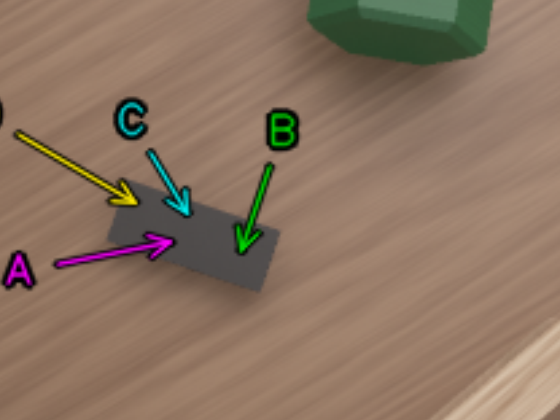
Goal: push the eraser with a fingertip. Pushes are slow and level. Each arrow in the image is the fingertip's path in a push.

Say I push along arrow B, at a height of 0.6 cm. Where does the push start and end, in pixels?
From (269, 166) to (241, 250)

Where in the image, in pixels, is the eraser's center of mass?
(194, 236)

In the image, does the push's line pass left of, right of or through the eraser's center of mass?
Right of it

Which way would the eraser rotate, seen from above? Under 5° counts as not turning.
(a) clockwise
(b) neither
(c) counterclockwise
a
